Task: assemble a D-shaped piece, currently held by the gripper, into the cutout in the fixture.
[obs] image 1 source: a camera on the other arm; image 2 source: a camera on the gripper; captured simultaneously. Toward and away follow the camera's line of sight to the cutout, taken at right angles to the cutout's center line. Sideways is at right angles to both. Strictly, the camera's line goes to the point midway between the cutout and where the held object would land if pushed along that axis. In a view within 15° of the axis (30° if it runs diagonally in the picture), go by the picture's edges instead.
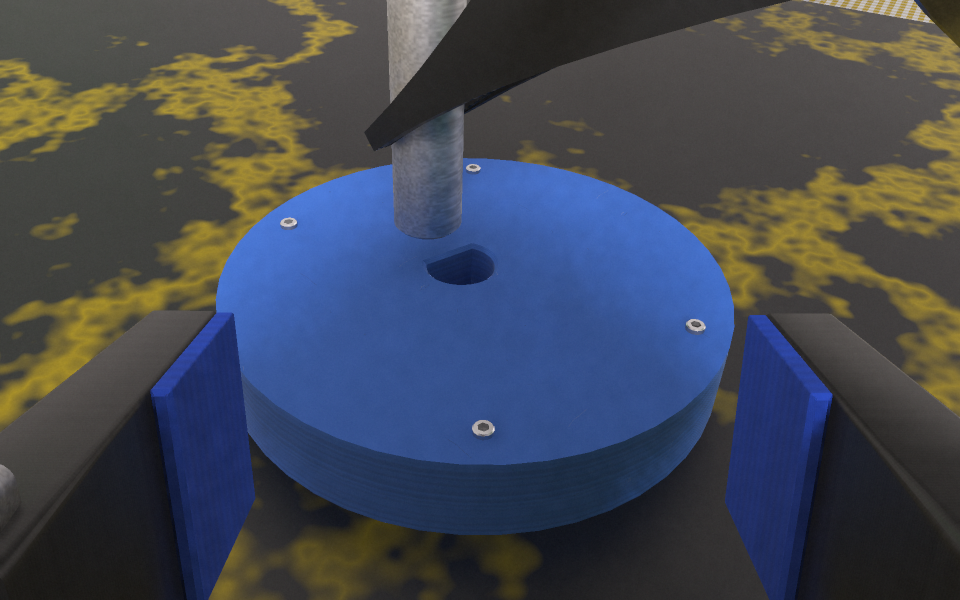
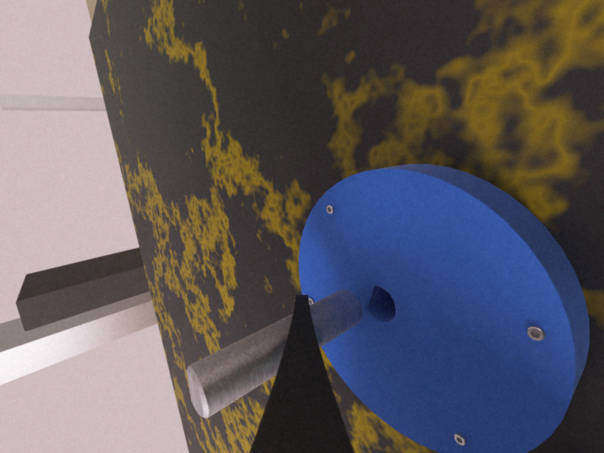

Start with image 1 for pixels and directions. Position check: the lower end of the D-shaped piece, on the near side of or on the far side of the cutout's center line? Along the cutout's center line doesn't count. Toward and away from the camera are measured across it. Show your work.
Image 1: tip at (427, 223), cutout at (460, 262)
Image 2: tip at (349, 305), cutout at (378, 304)
Let g be the gap along the axis, d the offset away from image 1's camera, and s the offset to the right in image 1
s ≈ -7.5 mm
In image 1 it looks 8.5 mm out along the axis: 0.83 g + 0.56 d + 0.01 s = 8.5
In image 2 it looks -5.4 mm across the axis (down is positive): -1.0 d + 0.08 s = -5.4
Solving: g = 7.1 mm, d = 4.8 mm
Answer: far side
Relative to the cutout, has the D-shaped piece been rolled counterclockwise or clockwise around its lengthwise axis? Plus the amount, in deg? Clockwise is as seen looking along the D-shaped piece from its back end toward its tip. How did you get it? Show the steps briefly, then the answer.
Across its tip, its midline runs from (406, 234) to (448, 213)
Matched to the cutout, that would run from (402, 232) to (452, 216)
So it's rolled about 12° counterclockwise
Answer: 12° counterclockwise
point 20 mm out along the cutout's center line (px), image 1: (462, 184)
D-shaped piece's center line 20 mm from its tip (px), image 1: (427, 142)
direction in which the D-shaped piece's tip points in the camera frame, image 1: [-0.03, 0.80, 0.60]
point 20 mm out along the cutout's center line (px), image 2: (344, 324)
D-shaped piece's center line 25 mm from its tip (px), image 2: (304, 331)
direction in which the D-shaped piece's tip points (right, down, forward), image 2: [0.76, -0.22, 0.61]
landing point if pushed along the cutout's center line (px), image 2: (360, 299)
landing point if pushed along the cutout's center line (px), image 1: (427, 250)
